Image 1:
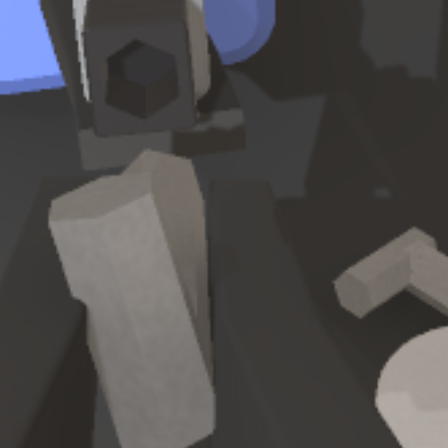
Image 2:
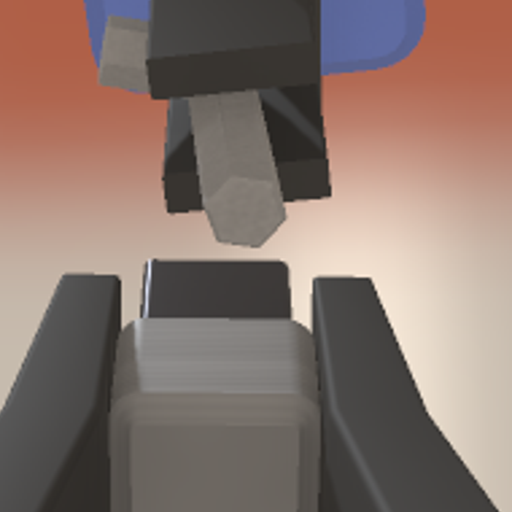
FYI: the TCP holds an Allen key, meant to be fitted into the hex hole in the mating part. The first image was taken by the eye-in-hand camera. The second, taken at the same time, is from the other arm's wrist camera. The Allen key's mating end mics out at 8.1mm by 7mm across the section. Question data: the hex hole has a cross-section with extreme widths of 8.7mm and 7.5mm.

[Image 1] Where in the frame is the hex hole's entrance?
(140, 79)
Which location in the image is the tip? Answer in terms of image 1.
(158, 189)
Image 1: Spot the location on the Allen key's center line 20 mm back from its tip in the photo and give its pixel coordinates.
(157, 275)
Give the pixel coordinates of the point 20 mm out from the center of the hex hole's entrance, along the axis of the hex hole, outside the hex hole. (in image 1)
(136, 156)
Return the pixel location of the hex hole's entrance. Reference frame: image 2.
(216, 314)
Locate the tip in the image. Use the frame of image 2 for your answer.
(245, 214)
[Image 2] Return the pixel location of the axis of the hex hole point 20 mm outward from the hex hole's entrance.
(217, 205)
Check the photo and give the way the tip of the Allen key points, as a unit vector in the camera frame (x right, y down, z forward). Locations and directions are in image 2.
[0.06, 0.38, -0.92]
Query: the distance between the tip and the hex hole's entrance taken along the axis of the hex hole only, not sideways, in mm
22
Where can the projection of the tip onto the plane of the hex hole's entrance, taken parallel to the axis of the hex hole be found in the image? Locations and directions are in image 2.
(248, 332)
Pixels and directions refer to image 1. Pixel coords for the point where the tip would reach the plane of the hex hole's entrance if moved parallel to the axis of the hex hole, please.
(159, 103)
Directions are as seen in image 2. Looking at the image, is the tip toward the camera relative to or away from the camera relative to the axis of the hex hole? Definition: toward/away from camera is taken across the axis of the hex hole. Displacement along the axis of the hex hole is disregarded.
away
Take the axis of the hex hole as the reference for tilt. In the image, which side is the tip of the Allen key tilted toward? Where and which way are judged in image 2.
Right
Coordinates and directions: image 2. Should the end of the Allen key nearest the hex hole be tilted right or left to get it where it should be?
left
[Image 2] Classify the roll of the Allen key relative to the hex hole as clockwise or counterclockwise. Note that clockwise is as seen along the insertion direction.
counterclockwise
